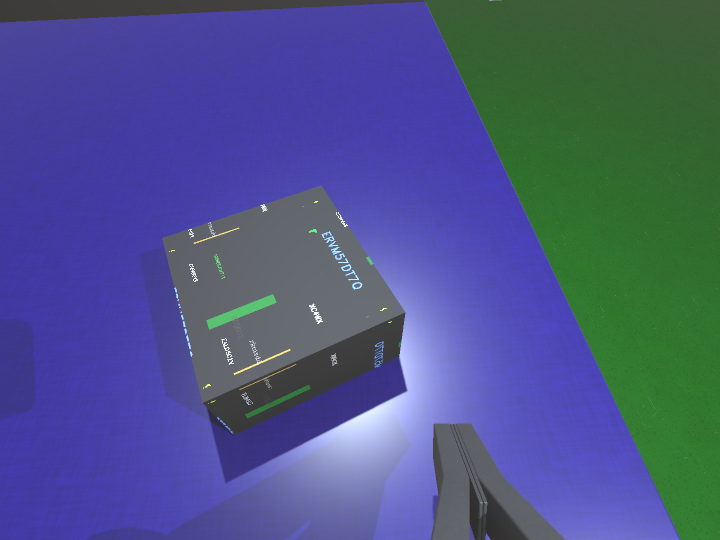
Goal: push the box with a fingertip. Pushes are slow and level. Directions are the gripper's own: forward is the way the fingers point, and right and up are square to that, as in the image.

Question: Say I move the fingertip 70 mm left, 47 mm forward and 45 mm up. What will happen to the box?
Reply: It slides along with almost no turn.

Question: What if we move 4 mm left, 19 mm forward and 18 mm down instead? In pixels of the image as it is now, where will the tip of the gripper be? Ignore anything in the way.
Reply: (431, 454)
